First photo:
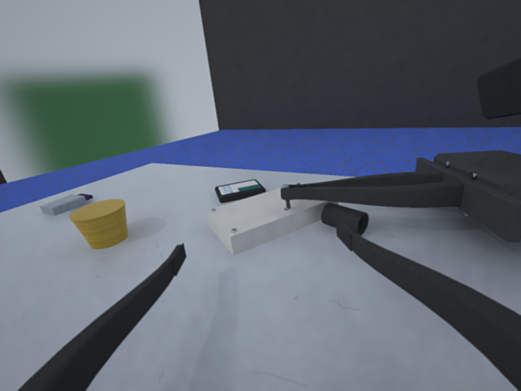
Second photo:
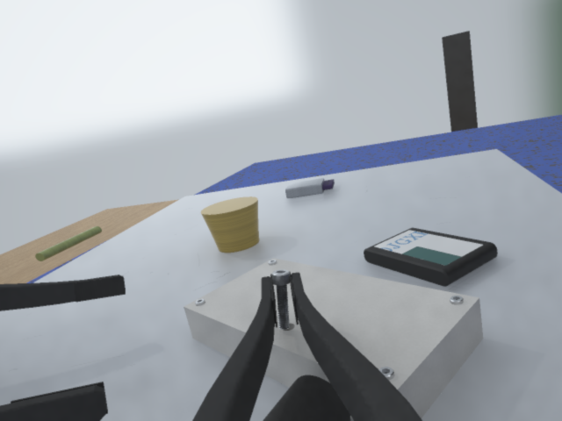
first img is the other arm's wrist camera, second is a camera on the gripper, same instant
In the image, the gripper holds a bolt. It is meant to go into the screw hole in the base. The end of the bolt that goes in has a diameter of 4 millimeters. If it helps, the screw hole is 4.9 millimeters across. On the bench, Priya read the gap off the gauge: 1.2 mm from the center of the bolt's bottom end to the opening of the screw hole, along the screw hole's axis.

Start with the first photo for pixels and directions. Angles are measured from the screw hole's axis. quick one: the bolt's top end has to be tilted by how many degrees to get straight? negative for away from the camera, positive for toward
+9°

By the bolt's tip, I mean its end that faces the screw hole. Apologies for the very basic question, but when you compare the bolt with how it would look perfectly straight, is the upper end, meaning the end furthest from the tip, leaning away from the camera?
Yes

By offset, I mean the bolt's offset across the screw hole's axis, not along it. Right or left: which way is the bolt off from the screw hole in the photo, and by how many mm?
Right, 1.6 mm

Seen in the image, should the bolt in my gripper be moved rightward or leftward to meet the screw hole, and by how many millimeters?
Leftward, 1.6 mm

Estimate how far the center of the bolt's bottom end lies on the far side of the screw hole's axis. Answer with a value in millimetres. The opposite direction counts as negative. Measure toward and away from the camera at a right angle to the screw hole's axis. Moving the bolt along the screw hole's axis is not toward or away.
-1.6
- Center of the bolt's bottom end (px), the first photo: [288, 208]
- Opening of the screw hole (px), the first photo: [286, 209]
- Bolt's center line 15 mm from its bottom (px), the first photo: [286, 191]
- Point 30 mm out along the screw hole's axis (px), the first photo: [284, 175]
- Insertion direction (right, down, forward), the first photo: [0.10, 0.92, 0.38]
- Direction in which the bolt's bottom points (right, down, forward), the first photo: [0.16, 0.96, 0.22]
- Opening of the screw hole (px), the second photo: [288, 327]
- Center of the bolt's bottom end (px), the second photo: [284, 327]
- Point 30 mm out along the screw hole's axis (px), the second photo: [271, 250]
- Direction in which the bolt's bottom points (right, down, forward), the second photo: [0.06, 0.99, 0.15]
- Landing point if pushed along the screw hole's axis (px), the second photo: [284, 330]
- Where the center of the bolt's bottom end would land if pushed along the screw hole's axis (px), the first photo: [288, 209]
